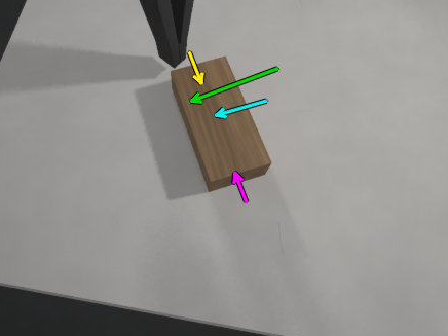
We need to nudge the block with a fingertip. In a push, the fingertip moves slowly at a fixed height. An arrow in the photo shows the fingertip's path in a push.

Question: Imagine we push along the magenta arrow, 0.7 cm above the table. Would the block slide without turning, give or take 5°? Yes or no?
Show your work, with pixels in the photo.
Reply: The push goes from [246, 201] to [235, 173].
In the photo, it goes mostly up.
The center of mass is at [217, 122]. Projected to the push's height, it's at [216, 126].
The push's line passes through the center of mass.
Pushing up, through the center of mass, slides it with almost no turn.
Answer: Yes
